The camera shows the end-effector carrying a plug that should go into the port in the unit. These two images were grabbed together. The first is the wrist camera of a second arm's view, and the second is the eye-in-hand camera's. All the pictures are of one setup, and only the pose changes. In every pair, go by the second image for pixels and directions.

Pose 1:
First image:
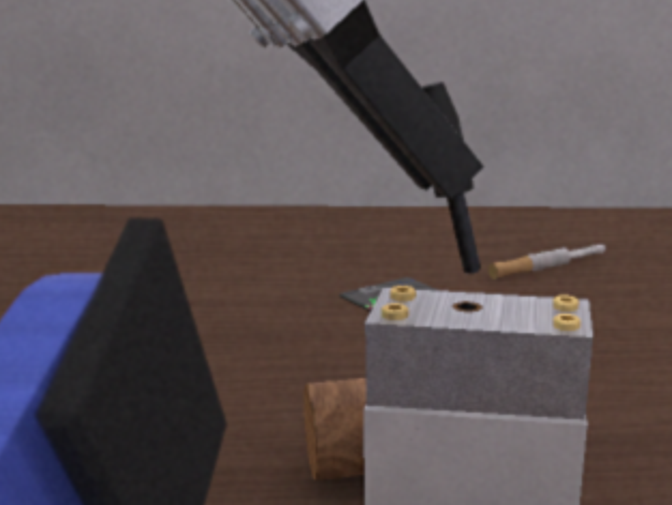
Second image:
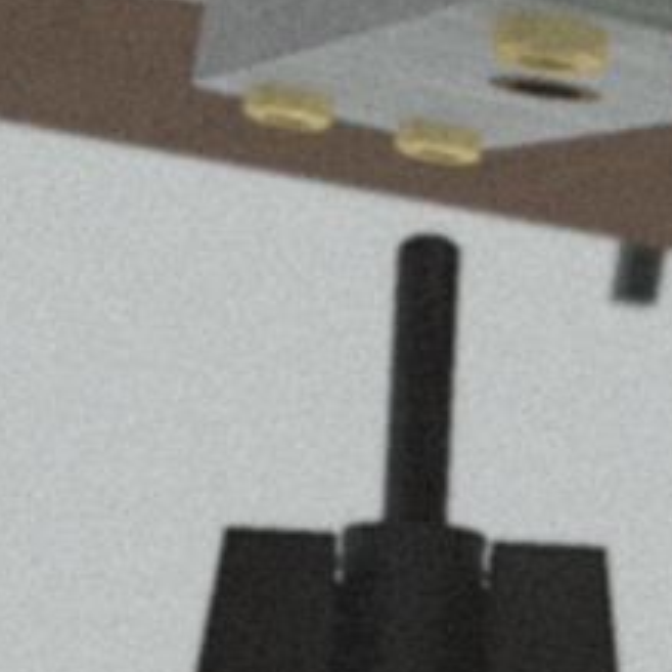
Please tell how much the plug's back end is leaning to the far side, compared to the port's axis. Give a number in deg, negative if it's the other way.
-13
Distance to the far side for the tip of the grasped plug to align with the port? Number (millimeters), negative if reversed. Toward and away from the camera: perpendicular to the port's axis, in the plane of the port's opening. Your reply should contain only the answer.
+1.1
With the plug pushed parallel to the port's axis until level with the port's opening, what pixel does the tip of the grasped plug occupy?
[458, 72]

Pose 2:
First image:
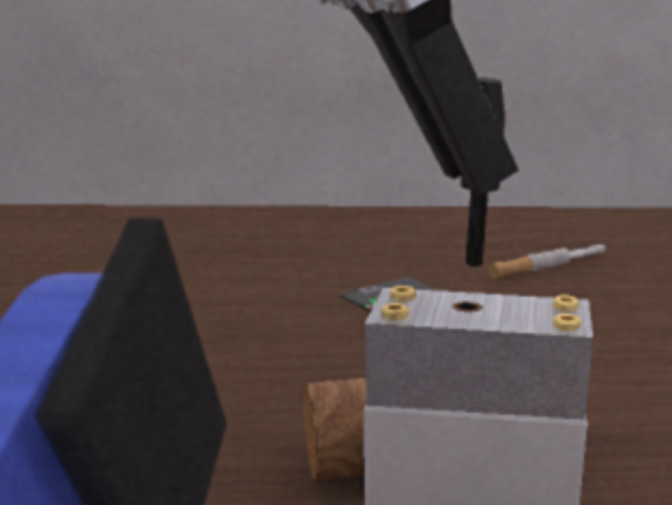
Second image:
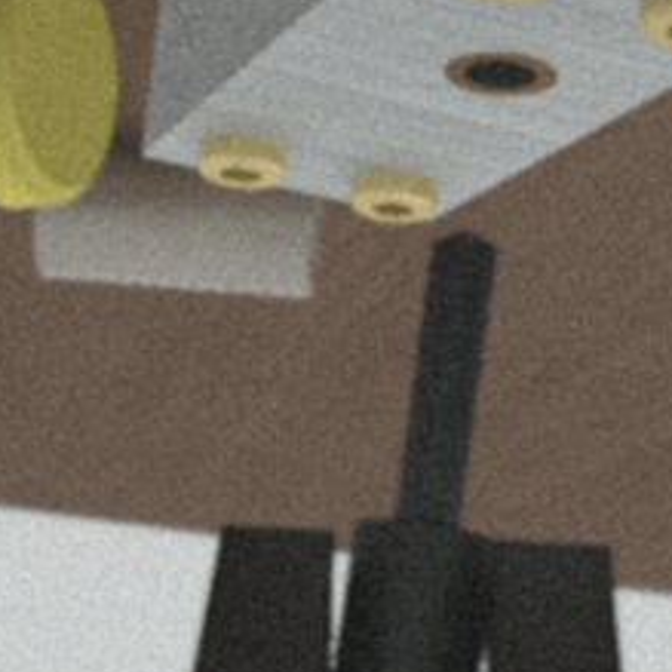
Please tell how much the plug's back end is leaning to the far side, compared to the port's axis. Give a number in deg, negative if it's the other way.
+1
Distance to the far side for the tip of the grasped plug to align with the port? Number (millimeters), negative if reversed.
-0.7
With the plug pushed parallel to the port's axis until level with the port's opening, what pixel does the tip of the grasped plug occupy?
[480, 77]

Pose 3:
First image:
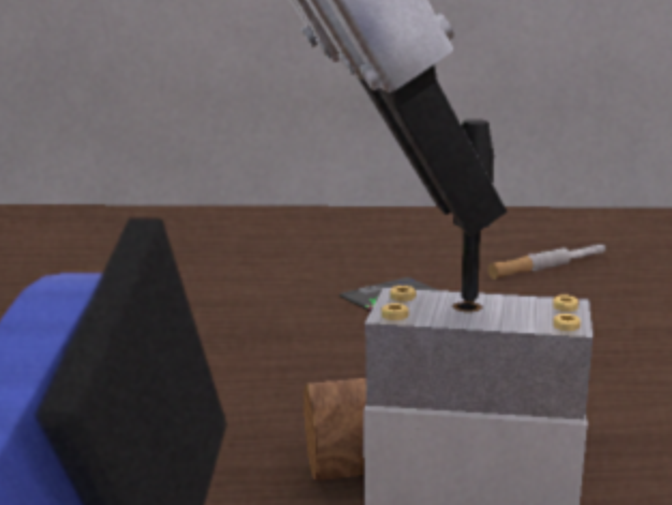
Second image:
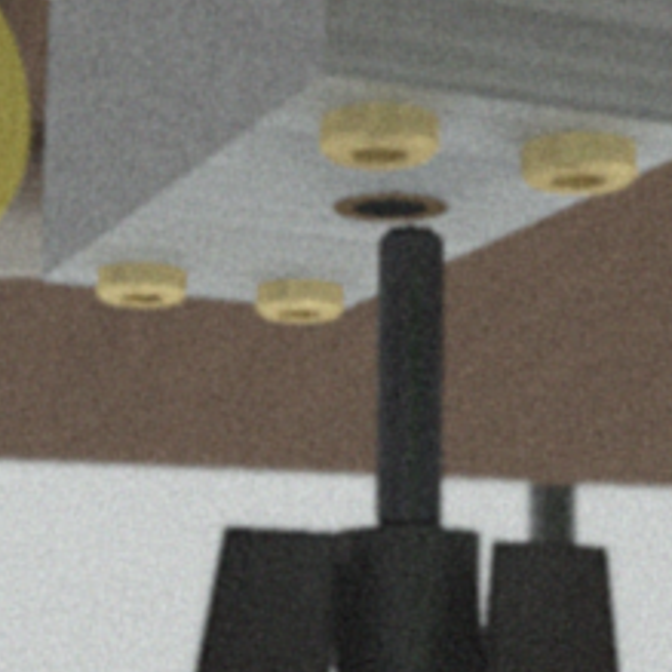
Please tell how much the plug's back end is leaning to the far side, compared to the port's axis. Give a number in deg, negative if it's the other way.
0
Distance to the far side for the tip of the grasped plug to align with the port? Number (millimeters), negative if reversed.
-0.9
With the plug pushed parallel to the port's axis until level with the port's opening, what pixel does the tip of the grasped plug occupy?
[411, 211]

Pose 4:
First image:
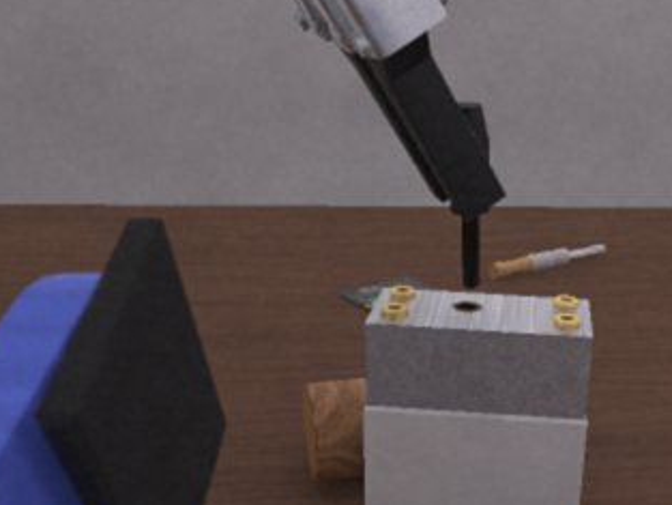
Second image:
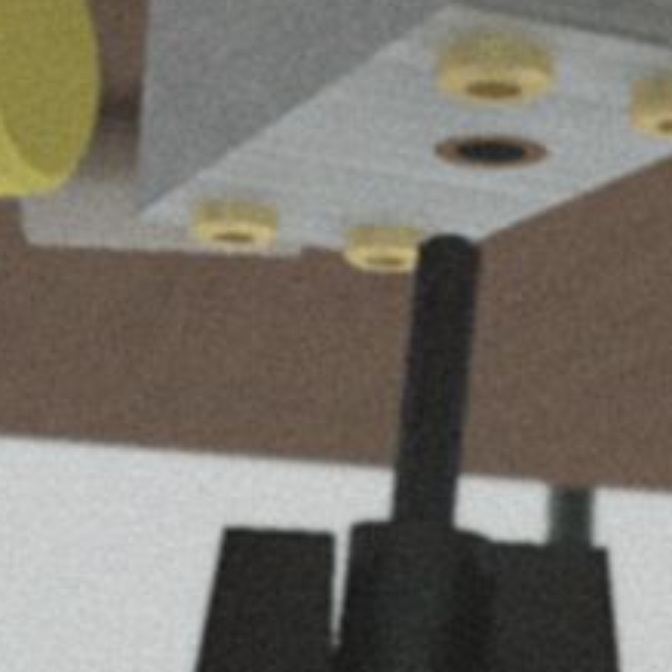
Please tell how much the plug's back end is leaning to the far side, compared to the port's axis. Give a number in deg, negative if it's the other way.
-4
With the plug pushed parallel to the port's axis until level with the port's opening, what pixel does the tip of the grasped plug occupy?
[454, 150]
